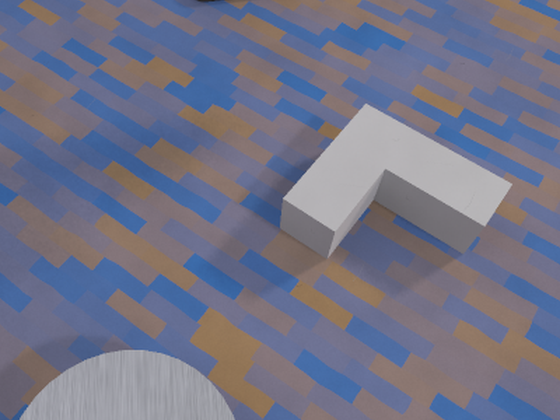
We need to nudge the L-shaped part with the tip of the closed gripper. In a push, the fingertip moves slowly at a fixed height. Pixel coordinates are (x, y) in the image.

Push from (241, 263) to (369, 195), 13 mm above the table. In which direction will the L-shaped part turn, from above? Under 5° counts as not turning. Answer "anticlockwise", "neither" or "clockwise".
neither
